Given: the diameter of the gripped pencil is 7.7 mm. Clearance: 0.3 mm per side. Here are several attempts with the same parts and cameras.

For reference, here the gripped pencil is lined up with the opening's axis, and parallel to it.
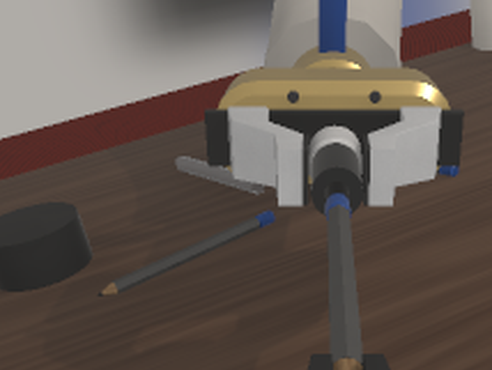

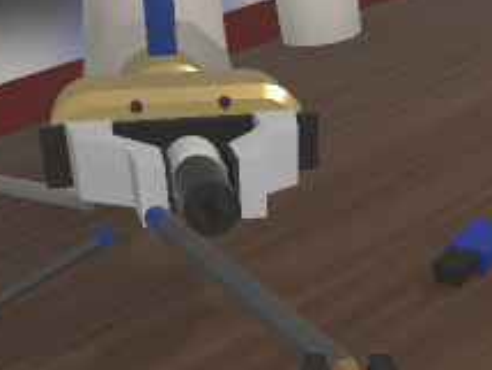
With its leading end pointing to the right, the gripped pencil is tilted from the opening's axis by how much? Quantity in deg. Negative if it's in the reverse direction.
-15.9
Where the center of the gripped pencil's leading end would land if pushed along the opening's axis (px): (154, 215)
